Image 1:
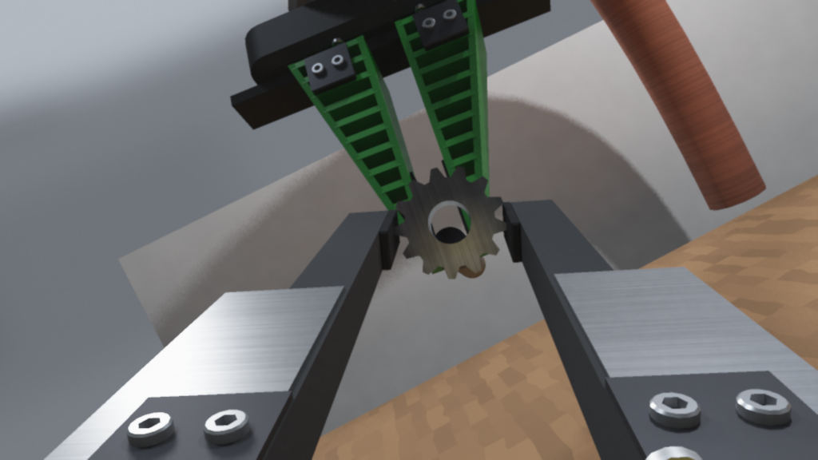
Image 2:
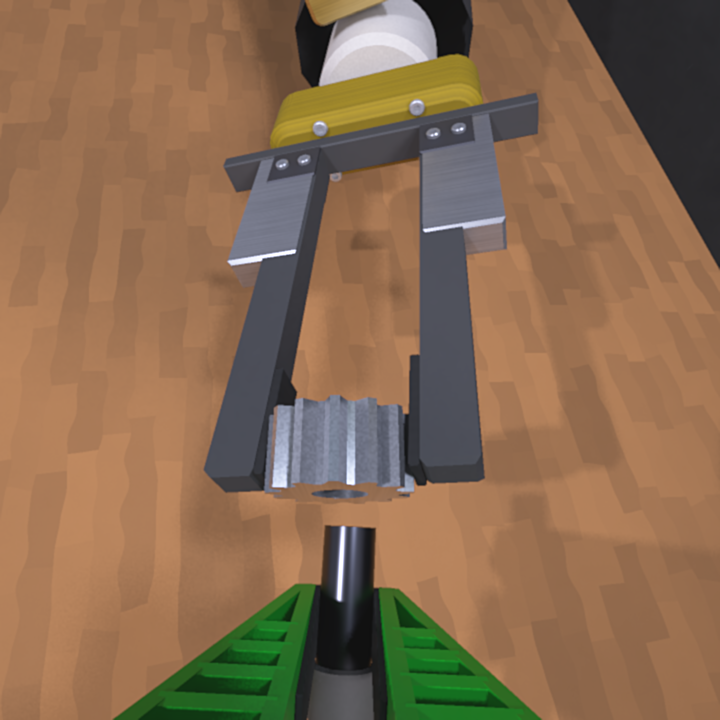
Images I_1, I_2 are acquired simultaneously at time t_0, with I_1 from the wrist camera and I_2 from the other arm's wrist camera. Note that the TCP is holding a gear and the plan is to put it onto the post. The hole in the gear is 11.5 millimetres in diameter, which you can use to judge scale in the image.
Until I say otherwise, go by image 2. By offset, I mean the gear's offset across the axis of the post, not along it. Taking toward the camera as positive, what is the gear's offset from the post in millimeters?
5 mm

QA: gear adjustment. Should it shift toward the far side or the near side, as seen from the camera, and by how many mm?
Far side, 5 mm

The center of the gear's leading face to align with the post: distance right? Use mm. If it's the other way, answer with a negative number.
3

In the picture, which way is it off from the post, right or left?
left

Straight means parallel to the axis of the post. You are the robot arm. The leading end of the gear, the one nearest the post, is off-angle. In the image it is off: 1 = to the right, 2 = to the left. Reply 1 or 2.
1

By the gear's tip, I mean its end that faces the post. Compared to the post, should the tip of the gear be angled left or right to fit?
Left.

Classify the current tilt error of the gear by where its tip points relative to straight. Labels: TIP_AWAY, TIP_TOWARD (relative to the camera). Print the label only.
TIP_TOWARD

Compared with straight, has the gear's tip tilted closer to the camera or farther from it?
Closer to the camera.
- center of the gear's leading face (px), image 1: (450, 224)
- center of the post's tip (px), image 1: (450, 244)
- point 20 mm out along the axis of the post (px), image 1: (442, 237)
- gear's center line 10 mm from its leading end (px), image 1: (450, 223)
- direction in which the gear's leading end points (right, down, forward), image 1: [0.09, 0.03, 1.00]
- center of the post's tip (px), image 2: (350, 526)
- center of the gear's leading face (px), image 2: (339, 494)
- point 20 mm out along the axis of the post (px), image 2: (355, 430)
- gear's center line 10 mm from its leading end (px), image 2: (340, 445)
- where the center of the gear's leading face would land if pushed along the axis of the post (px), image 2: (337, 526)
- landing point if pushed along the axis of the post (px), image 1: (452, 227)
